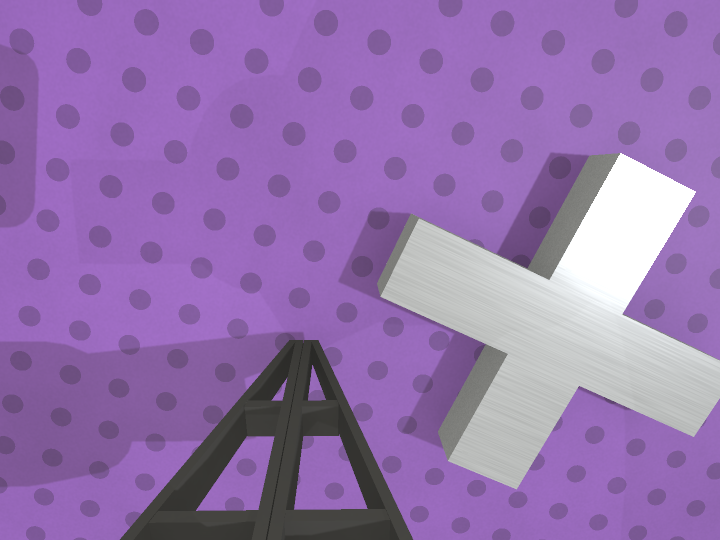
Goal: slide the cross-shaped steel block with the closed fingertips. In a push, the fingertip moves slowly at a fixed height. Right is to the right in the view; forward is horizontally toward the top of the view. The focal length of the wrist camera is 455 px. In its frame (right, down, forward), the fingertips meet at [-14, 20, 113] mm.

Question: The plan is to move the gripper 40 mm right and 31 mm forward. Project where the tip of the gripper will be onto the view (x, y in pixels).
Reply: [470, 224]

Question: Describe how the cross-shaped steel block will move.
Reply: It slides, and turns clockwise by about 30° (seen from above).

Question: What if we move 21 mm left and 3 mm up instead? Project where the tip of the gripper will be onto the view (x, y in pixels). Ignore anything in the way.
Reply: [216, 356]

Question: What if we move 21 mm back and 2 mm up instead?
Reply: [305, 433]

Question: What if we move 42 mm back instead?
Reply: [310, 498]

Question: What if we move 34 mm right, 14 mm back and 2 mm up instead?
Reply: [441, 404]
